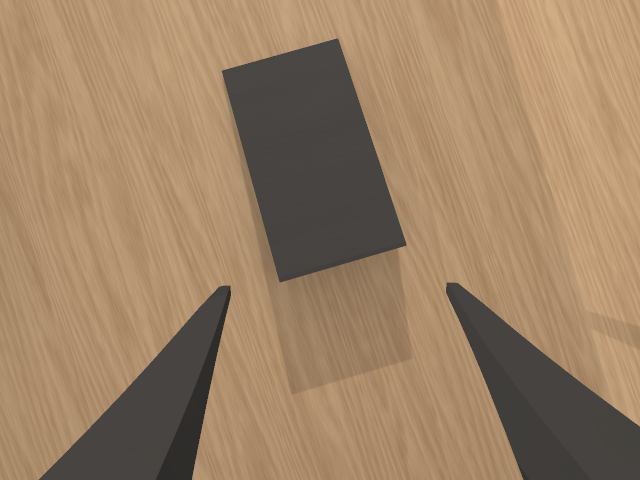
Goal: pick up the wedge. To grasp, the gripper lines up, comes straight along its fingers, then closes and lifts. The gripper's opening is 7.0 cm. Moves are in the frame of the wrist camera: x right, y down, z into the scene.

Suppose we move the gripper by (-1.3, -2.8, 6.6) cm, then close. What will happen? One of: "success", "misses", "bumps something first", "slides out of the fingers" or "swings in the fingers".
bumps something first

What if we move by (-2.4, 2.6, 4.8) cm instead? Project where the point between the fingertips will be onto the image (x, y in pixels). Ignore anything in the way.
(277, 338)

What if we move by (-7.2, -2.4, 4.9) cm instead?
(164, 219)

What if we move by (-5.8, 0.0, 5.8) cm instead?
(203, 275)

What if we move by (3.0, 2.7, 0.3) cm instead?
(428, 368)

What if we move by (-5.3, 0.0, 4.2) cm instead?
(206, 278)

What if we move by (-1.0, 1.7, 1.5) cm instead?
(309, 330)

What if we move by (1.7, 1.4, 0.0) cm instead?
(390, 332)
